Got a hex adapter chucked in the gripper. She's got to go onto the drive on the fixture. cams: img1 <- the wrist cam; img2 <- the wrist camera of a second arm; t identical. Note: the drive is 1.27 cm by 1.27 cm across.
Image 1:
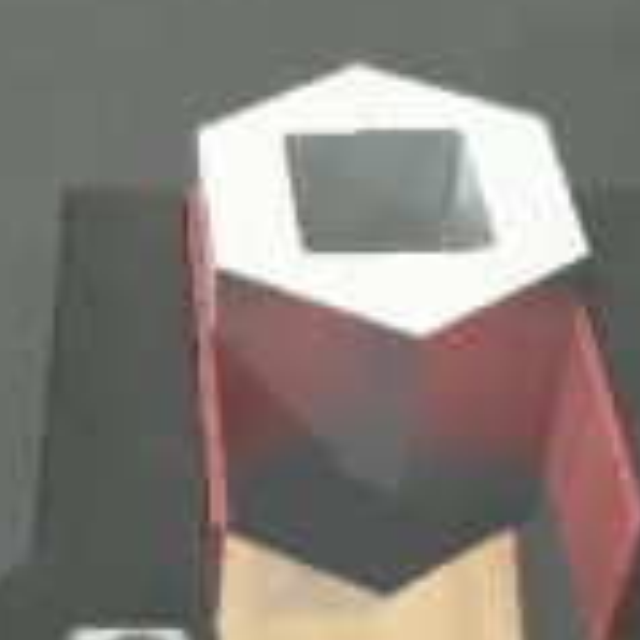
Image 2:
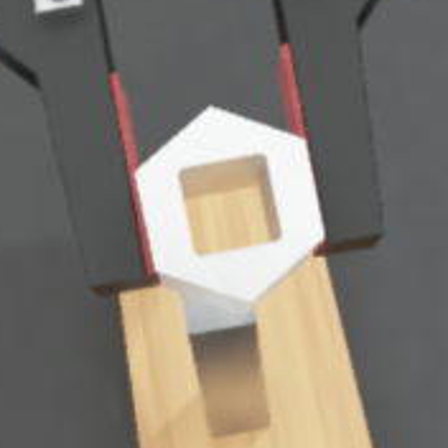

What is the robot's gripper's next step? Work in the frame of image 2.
Swing the hex adapter's tail end 30.9° away from the viewer, pivoting on its bottom. Shift the hex adapter 3.7 mm to the left. Then guide it straight on.

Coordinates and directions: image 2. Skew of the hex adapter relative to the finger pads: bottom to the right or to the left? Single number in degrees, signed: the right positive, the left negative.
-1.4
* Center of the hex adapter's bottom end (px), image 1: (356, 451)
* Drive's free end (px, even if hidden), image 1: (369, 491)
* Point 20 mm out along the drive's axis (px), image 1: (408, 446)
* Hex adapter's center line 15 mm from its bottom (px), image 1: (372, 311)
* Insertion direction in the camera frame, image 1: [0.01, 0.35, 0.94]
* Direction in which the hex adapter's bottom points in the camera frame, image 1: [0.02, 0.78, 0.63]
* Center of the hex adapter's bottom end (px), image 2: (227, 231)
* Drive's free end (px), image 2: (217, 299)
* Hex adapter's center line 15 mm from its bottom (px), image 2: (228, 217)
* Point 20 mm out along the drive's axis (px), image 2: (204, 229)
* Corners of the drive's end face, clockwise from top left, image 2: (177, 278), (246, 265), (257, 322), (187, 334)
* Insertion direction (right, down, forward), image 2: [0.05, 0.50, 0.86]
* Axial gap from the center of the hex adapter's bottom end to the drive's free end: 18.3 mm
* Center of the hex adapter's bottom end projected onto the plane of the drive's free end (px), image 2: (237, 295)
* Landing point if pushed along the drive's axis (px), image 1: (326, 491)
